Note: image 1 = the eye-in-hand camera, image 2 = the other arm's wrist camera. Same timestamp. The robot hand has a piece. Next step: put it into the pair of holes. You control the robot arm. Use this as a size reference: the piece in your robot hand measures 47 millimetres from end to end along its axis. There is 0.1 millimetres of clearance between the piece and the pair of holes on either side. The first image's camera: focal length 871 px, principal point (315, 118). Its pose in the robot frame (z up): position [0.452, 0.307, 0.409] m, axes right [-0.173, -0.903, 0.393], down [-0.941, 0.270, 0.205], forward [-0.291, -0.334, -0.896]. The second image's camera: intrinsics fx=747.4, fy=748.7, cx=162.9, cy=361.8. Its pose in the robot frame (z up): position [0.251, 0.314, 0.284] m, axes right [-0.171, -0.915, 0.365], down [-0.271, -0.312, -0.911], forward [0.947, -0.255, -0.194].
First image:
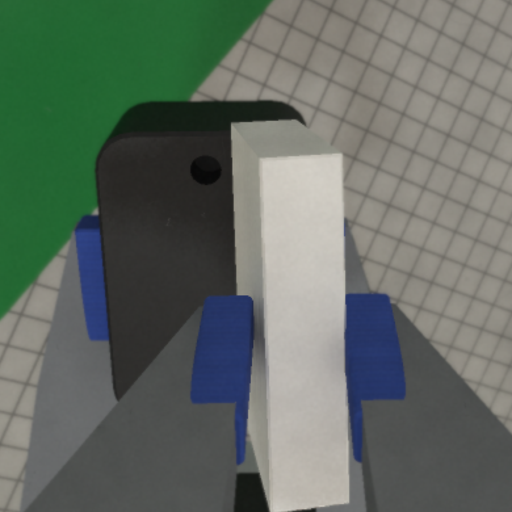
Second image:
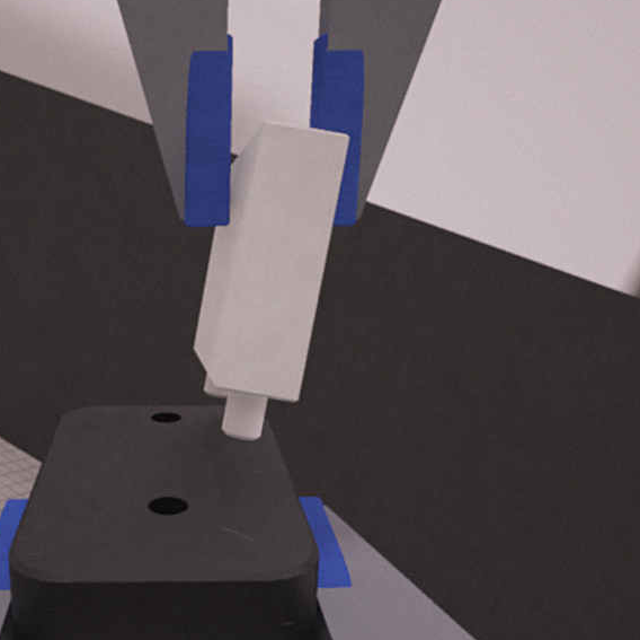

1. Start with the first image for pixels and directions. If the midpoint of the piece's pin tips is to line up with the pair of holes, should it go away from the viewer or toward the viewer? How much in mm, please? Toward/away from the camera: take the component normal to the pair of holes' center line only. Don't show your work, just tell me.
away, 6 mm

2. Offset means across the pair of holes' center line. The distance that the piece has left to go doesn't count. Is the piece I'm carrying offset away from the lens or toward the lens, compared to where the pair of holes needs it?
It's offset toward the lens.

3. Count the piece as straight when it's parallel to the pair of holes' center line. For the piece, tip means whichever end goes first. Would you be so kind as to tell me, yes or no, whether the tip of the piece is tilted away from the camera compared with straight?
Yes

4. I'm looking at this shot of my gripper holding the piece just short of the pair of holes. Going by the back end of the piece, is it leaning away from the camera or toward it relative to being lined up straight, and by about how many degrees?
Toward the camera, 10.9°
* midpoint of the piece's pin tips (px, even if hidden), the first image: (262, 251)
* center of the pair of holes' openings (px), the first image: (209, 259)
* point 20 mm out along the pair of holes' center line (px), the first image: (199, 306)
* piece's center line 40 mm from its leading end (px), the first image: (298, 322)
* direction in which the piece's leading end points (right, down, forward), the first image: [-0.20, -0.13, 0.97]
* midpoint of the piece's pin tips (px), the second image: (227, 412)
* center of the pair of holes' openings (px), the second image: (167, 455)
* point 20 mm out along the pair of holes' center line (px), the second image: (166, 348)
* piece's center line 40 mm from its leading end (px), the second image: (268, 194)
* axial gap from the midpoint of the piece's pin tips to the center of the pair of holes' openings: 6 mm
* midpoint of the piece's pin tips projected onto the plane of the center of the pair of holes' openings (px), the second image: (227, 445)
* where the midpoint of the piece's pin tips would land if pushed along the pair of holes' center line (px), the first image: (263, 237)
